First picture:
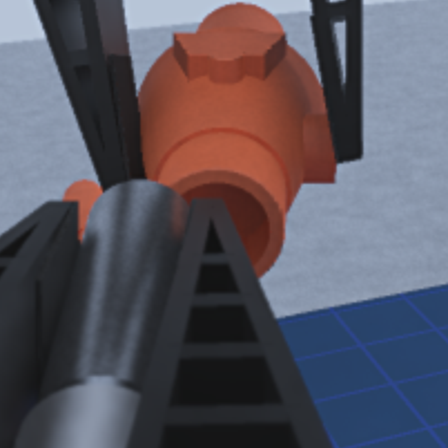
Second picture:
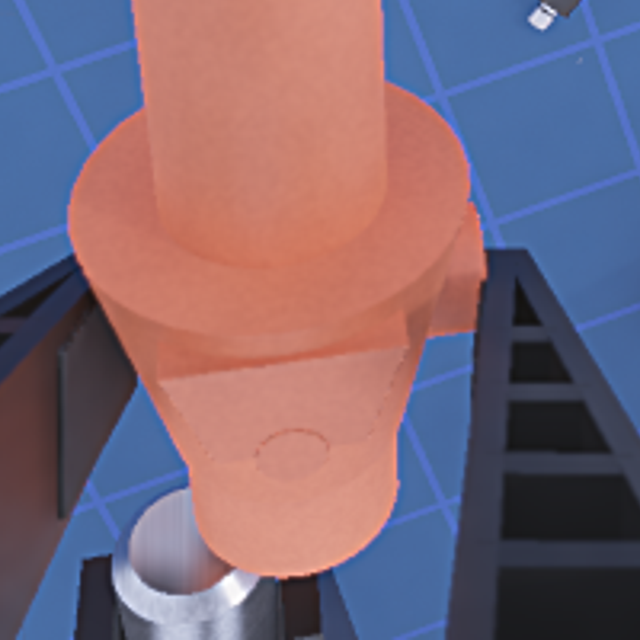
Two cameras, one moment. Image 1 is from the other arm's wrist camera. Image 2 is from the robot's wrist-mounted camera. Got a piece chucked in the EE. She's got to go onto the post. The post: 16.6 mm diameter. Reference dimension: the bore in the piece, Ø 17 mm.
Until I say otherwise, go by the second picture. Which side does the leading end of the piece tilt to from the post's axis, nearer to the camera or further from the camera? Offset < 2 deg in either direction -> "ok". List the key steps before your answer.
Leading end at (296, 489)
50 mm back along its center line: (269, 136)
If it were straight, that would be at (264, 168)
The difference has a component of 32.4 px further from the camera
At about 7.69 px/mm, that's 32.4 / 7.69 = 4.2 mm
Its back end leans asin(4.2 / 50) = 5° that way, so its leading end points nearer to the camera
Final answer: Nearer
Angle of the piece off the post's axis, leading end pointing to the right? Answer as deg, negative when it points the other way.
-1
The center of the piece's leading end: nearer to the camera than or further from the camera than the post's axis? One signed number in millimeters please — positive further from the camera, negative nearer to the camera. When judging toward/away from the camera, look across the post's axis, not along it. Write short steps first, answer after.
The second picture: leading end at (296, 489), post at (190, 539)
The first picture: leading end at (216, 231), post at (142, 219)
Let g be the gap along the axis, d the offset away from the second picture's camera, and s the offset to the right in the second picture
s ≈ 11.7 mm
In the second picture it looks 1.9 mm out along the axis: 0.55 g + 0.83 d - 0.05 s = 1.9
In the first picture it looks -0.1 mm out along the axis: 0.56 g - 0.82 d + 0.1 s = -0.1
Solving: g = 1.1 mm, d = 2.3 mm
Final answer: 2.3
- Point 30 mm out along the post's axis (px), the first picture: (161, 124)
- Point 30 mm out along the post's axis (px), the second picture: (160, 361)
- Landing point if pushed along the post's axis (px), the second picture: (297, 495)
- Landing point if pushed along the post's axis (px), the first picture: (216, 235)
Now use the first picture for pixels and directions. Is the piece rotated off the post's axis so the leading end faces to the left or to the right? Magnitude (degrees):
1 deg left
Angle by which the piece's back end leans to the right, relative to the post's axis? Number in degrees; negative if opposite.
1
